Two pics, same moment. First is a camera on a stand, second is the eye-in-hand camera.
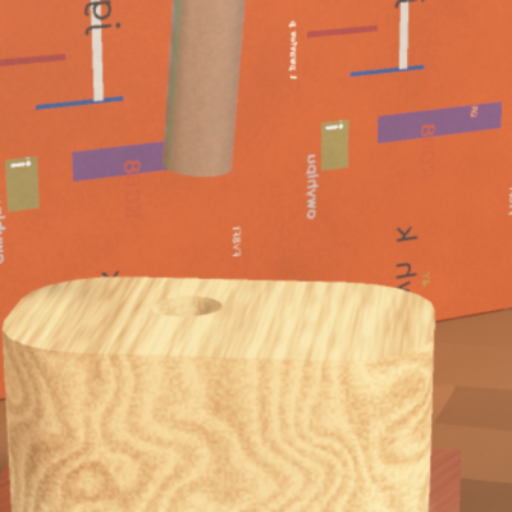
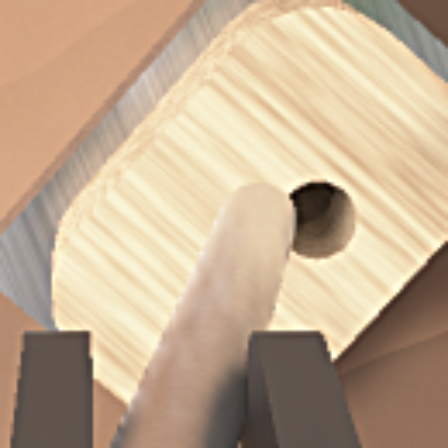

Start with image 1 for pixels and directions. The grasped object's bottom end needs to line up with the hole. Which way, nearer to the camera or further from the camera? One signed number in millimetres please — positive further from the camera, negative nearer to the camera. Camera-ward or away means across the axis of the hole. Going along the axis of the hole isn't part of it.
8.9
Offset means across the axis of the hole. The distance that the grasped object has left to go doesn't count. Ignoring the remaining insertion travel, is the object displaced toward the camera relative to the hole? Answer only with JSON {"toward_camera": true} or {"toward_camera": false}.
{"toward_camera": true}
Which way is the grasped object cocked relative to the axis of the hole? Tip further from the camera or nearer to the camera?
further
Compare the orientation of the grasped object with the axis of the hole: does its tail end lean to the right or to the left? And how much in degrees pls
right, 4.6 degrees
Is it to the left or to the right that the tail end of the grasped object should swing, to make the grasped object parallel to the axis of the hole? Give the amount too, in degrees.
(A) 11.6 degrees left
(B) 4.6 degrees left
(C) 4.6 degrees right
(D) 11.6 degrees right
B
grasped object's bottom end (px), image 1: (197, 164)
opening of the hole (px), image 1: (185, 306)
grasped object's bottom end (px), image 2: (258, 220)
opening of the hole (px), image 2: (317, 220)
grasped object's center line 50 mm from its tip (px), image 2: (218, 330)
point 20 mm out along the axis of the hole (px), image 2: (338, 254)
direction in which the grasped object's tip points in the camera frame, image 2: [0.14, -0.25, 0.96]
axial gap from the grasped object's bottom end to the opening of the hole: 19.4 mm
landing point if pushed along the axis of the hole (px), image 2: (244, 190)
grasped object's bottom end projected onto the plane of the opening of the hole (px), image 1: (199, 327)
